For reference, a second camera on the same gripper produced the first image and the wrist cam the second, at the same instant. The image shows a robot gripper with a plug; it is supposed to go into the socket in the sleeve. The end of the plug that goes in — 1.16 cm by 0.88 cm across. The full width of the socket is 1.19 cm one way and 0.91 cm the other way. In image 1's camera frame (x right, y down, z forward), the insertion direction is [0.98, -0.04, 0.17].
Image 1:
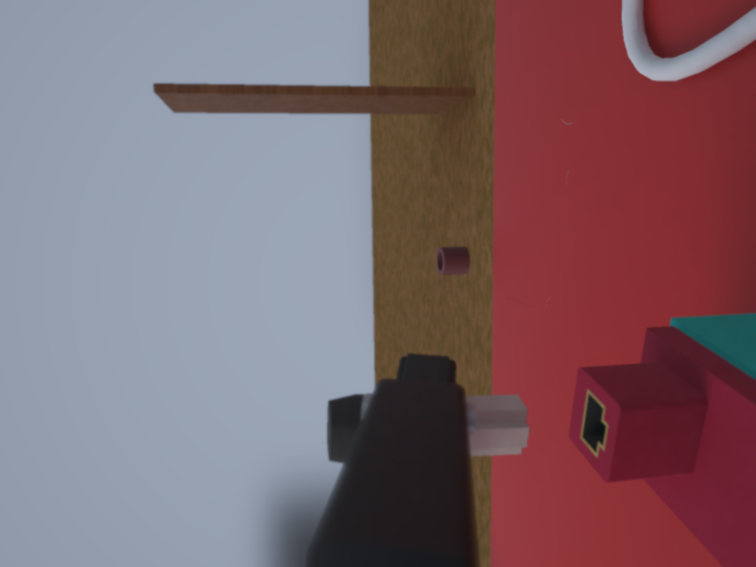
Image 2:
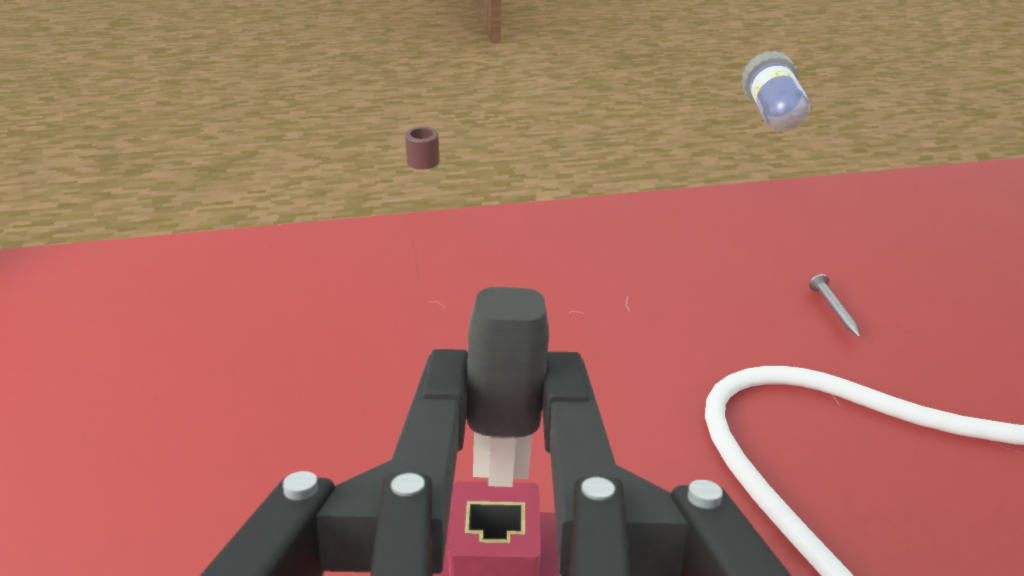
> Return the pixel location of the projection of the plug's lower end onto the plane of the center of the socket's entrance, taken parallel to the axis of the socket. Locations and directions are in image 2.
(499, 515)
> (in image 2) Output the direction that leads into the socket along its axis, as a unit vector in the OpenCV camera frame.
[-0.02, 0.78, 0.62]
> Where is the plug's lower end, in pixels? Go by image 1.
(520, 424)
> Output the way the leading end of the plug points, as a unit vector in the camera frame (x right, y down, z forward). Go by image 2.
[-0.05, 0.81, 0.59]
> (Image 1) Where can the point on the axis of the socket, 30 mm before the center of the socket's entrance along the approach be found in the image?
(469, 433)
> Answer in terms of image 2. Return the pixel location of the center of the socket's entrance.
(495, 517)
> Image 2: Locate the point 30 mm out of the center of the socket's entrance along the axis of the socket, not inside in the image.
(496, 430)
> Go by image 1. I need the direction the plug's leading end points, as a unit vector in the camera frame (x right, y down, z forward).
[0.99, 0.00, 0.15]
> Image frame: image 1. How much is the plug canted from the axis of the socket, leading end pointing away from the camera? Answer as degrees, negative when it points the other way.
-1
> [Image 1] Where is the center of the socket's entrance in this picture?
(592, 423)
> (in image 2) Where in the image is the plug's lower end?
(500, 466)
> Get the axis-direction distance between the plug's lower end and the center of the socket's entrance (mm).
17.7
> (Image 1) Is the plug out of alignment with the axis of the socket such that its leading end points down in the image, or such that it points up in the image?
Down
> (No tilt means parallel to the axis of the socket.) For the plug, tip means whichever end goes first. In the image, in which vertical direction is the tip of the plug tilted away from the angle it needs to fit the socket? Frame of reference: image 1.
Down
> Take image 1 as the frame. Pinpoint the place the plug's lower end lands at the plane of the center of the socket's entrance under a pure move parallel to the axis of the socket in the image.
(592, 418)
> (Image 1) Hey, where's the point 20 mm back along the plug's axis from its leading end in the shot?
(435, 426)
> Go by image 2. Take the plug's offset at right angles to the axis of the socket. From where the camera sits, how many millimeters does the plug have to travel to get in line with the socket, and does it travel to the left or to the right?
1.0 mm, to the left
